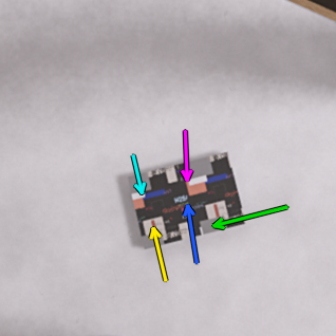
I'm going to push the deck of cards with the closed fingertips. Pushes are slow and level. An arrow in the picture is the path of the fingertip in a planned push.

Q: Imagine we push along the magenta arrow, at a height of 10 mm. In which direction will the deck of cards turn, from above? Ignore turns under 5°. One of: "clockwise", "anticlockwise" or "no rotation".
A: no rotation
